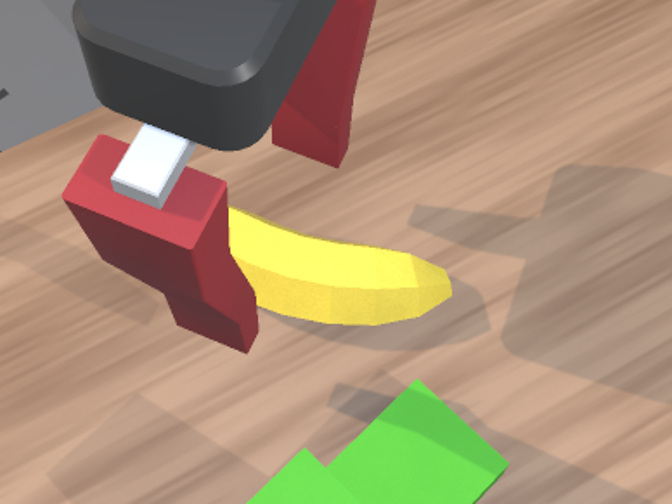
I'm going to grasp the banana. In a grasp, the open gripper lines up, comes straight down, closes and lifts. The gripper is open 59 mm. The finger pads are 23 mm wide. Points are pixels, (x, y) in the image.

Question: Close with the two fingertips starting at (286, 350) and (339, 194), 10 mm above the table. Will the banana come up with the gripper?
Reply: Yes.
